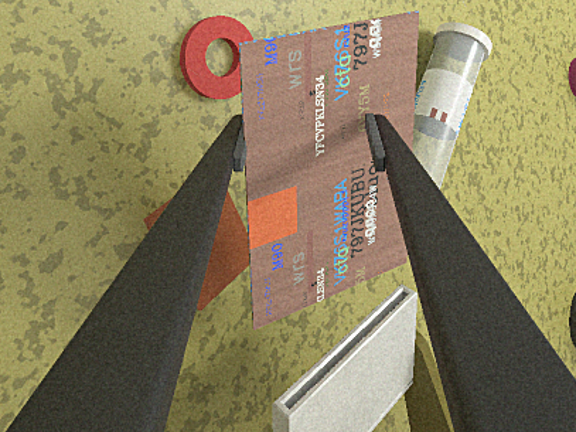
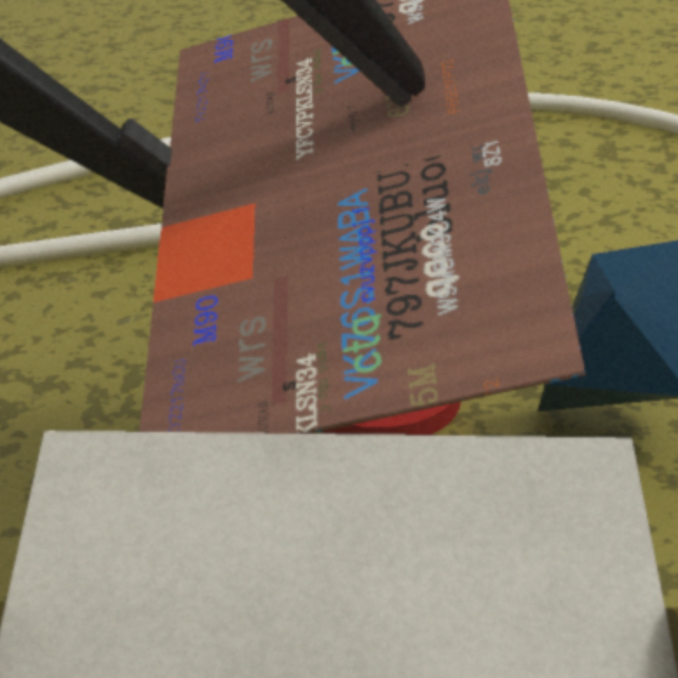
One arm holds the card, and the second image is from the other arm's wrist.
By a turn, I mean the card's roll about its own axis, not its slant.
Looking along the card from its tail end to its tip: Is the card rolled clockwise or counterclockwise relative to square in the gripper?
counterclockwise
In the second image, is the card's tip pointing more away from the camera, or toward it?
toward
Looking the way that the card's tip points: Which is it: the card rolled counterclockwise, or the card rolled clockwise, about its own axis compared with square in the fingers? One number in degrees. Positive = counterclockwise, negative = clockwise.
28
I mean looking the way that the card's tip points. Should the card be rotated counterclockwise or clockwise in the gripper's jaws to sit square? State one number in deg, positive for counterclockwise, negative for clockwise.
-28
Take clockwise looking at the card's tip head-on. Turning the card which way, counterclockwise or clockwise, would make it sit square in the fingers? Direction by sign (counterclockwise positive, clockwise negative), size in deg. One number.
28
